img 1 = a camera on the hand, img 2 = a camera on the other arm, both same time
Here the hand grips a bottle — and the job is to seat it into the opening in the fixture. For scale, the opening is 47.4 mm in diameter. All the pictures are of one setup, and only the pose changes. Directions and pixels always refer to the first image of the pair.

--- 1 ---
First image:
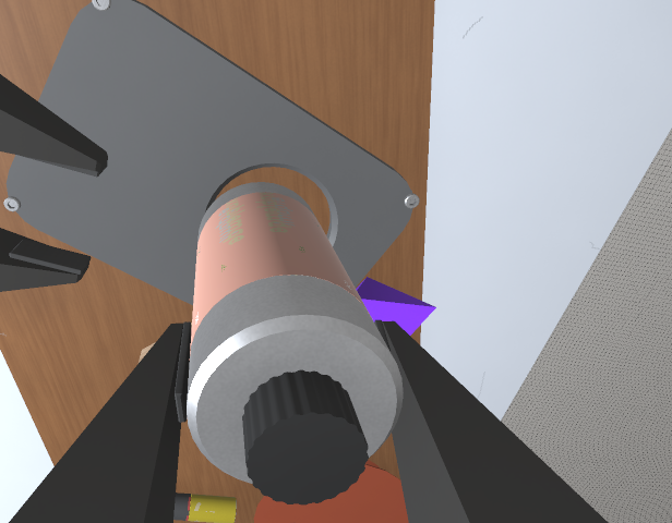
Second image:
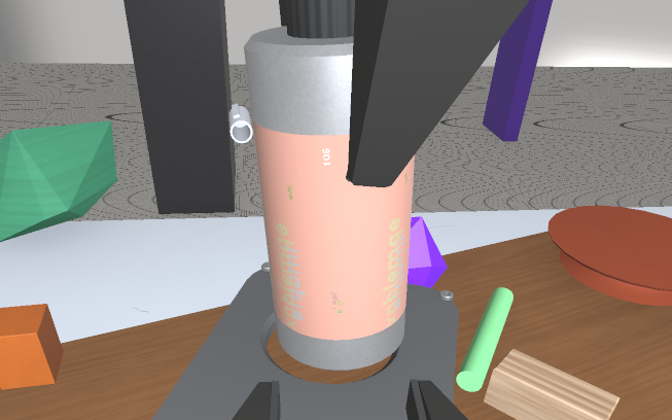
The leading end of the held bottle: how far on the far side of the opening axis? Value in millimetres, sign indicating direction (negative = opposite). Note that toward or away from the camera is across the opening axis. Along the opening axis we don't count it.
+2
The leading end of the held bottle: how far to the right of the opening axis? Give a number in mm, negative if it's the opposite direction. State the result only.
-5
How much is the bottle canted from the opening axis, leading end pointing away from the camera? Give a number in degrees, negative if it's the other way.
+4
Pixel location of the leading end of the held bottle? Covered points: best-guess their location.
(258,239)

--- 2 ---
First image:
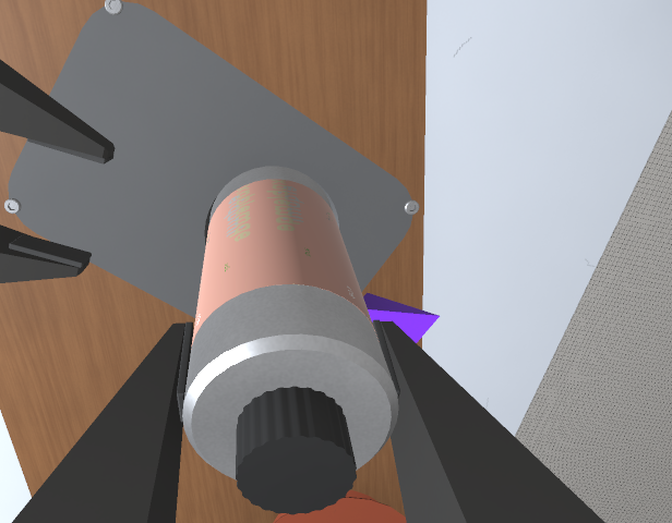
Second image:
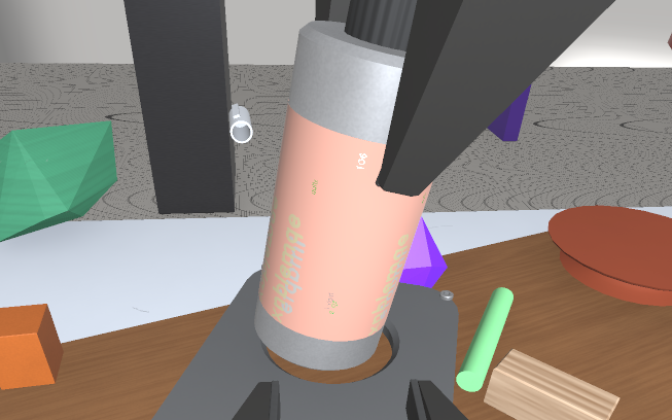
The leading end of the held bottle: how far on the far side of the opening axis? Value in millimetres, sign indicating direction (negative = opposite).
-6
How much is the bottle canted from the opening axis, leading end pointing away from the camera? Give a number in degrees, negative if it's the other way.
-8
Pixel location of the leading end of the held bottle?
(271,222)

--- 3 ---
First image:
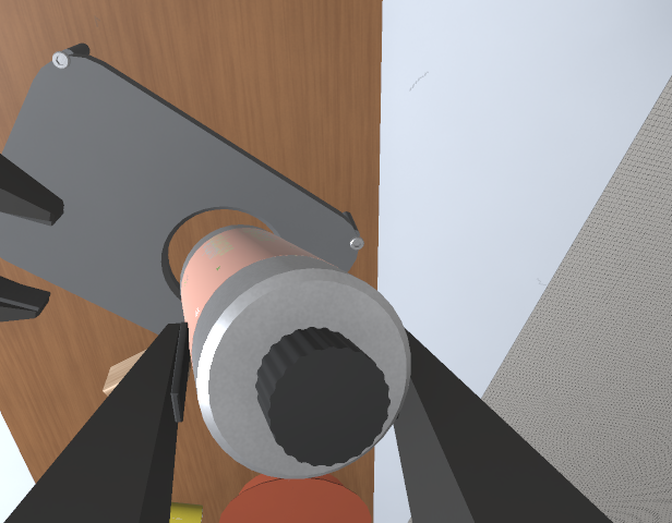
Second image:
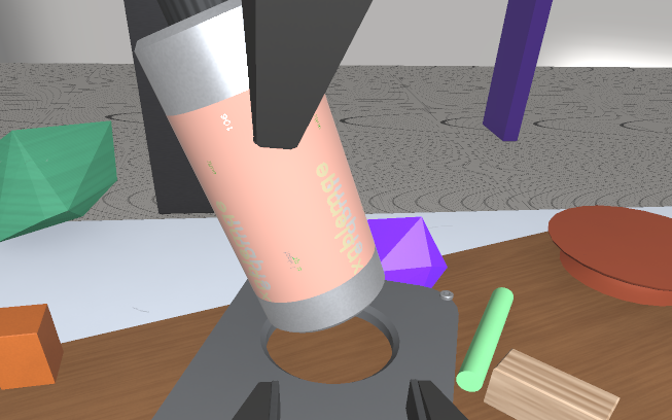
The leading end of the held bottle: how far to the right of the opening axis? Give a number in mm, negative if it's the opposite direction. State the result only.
+6
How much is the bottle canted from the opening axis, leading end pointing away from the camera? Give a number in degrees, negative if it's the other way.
+20
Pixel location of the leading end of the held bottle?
(239,282)
